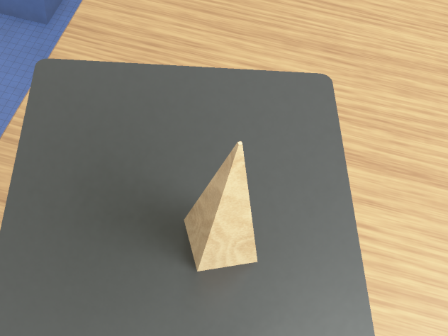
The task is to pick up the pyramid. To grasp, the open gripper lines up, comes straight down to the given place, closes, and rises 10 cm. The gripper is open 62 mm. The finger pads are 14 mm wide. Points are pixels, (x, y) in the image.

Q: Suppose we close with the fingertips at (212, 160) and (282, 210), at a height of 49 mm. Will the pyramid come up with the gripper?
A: No
